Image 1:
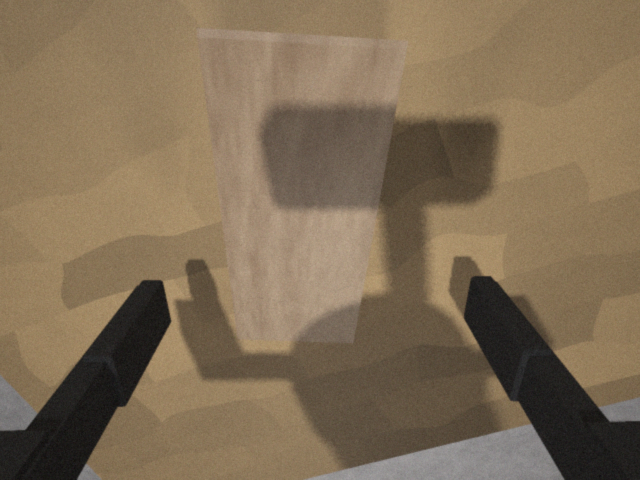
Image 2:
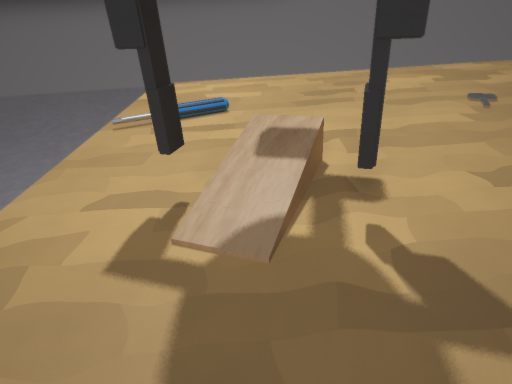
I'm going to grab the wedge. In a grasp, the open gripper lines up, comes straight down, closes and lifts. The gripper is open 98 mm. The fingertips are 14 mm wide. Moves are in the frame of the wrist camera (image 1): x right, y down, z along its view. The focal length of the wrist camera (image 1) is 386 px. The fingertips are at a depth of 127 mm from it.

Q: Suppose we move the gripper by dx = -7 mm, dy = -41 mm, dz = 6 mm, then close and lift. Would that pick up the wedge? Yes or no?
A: Yes

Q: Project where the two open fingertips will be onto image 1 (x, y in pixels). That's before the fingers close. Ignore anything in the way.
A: (154, 179) and (438, 176)

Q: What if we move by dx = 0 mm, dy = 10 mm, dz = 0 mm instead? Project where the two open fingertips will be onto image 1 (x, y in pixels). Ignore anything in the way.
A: (167, 332) and (465, 328)
